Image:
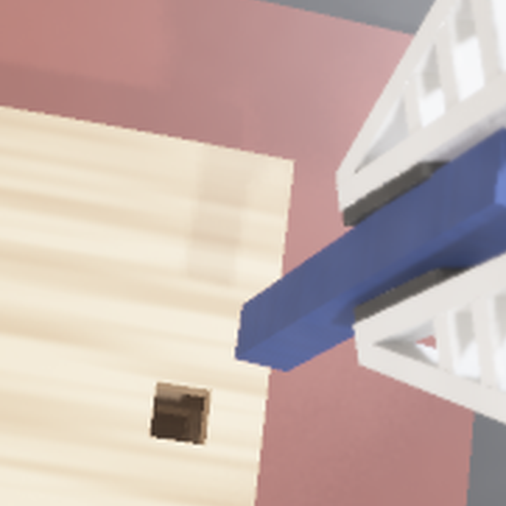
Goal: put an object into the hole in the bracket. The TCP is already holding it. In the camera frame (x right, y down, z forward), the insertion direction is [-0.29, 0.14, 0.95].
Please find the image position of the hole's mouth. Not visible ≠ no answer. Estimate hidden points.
[180, 413]
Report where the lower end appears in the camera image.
[264, 338]
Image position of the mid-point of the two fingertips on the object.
[367, 266]
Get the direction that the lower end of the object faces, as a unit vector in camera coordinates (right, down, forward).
[-0.42, 0.13, 0.90]
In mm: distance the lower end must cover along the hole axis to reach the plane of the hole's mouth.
Can't tell exactly from nearly end-on: roughly 21 to 43 mm. A look from the side would settle it.
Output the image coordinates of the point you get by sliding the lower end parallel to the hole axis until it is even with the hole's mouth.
[218, 384]
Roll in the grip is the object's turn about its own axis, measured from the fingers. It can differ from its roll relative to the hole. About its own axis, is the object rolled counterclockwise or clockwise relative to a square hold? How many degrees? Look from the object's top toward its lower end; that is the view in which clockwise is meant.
clockwise, 16.2°
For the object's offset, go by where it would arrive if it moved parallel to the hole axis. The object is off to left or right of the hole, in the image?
Right
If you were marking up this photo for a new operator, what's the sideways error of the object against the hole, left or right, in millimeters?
Right, 5.6 mm
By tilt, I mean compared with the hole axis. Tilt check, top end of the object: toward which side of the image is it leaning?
Right
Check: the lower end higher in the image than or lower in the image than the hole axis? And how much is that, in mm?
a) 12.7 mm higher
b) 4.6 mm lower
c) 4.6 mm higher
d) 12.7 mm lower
c
